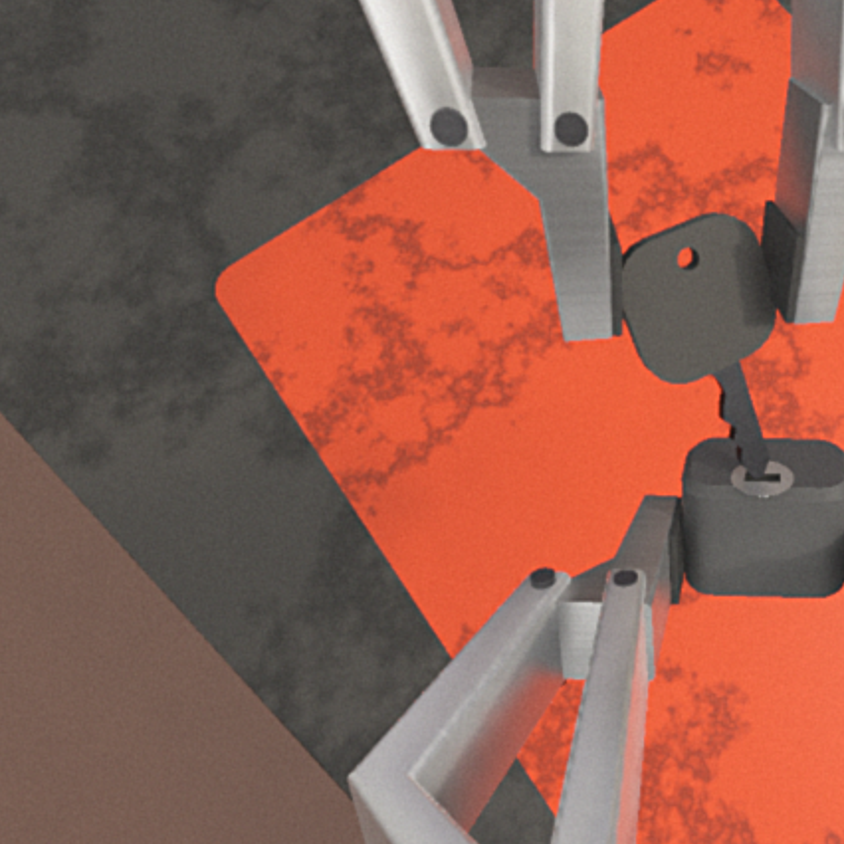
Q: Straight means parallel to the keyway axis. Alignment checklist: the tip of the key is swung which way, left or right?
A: right
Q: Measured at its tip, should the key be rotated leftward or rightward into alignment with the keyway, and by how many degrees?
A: Leftward, 15.7°
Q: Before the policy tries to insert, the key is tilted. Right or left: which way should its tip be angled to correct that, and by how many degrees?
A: Left, 15.7 degrees
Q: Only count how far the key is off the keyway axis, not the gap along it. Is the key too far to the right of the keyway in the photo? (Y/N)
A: N
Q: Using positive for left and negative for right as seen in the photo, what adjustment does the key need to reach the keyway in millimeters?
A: -1 mm
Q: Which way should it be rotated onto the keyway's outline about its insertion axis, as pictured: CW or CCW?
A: CW
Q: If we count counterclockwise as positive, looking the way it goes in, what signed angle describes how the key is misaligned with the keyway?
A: 29.2°
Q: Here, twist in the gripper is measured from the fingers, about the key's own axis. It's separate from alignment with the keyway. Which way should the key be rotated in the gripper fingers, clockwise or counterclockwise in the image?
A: Clockwise
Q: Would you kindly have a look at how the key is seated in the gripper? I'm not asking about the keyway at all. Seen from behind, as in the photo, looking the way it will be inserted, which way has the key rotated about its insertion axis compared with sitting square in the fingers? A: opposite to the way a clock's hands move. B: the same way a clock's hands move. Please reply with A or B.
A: A
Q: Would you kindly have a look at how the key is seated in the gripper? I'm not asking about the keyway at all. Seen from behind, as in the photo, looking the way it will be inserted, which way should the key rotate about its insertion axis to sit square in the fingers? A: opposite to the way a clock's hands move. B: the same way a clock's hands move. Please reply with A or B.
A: B
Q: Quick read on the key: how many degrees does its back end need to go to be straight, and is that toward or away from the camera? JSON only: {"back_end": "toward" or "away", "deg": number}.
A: {"back_end": "away", "deg": 2.7}
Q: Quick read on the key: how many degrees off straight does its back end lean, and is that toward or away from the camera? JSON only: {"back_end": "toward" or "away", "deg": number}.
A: {"back_end": "toward", "deg": 2.7}
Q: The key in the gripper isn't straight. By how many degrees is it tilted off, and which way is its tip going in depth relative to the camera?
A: 2.7°, tip away from the camera
